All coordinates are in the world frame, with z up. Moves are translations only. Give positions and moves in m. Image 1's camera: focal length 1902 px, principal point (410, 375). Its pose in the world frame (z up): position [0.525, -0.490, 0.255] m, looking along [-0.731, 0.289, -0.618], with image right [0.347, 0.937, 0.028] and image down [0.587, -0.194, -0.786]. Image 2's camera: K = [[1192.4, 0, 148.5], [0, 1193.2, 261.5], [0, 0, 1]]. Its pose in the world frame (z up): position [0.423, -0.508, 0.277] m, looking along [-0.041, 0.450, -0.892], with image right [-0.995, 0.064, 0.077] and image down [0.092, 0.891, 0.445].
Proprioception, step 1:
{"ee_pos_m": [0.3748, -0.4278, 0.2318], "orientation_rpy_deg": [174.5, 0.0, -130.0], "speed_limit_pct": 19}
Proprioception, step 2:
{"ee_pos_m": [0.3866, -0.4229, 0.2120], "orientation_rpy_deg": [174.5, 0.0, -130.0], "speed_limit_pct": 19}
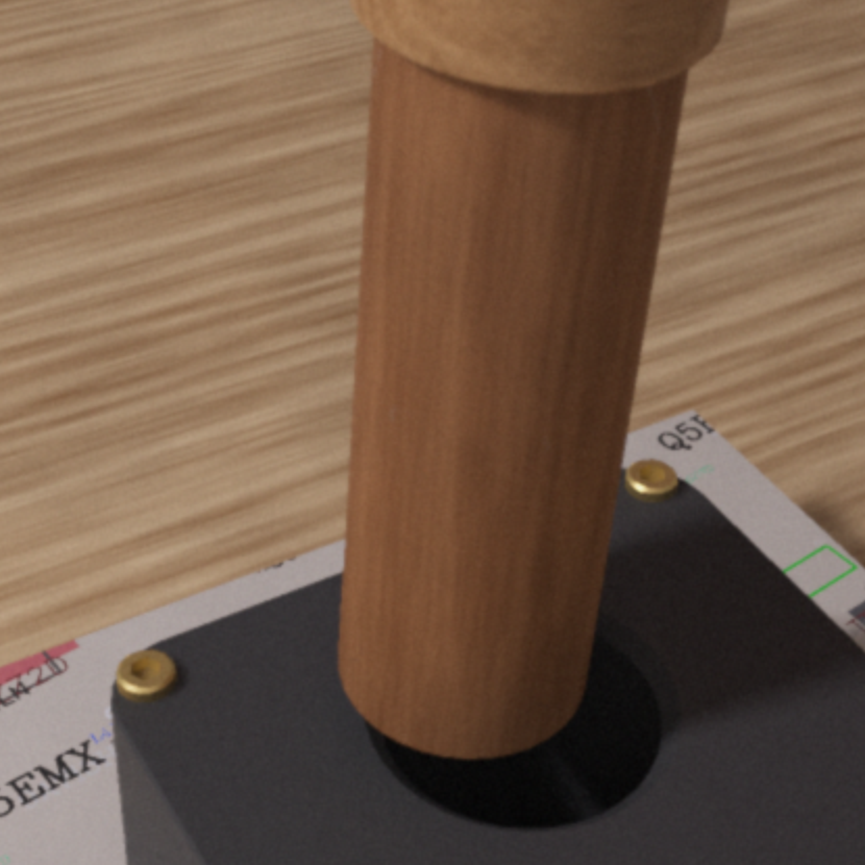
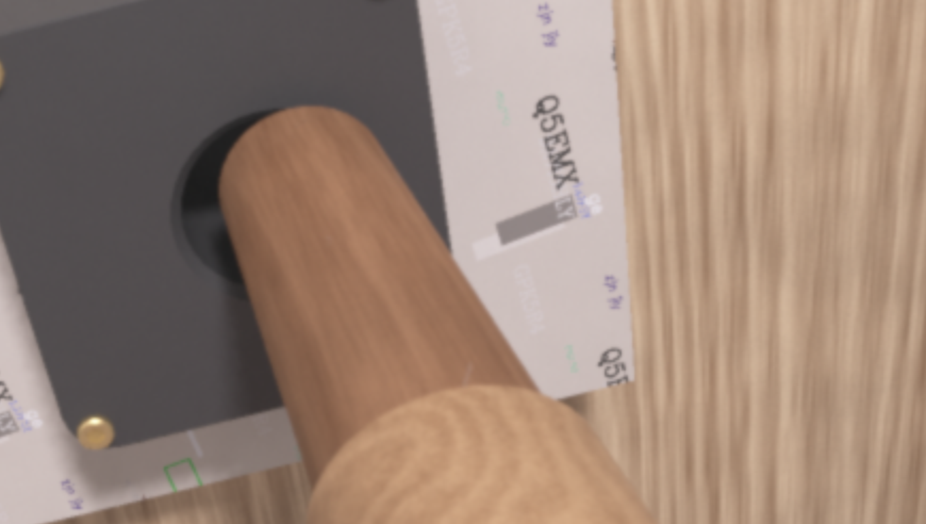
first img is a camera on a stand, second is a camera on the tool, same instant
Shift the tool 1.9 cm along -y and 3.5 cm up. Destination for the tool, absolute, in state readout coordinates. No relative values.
[0.3866, -0.4419, 0.2470]
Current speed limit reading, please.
19%
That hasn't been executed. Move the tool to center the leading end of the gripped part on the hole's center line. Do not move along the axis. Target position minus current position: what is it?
[0.0040, 0.0061, 0.0000]
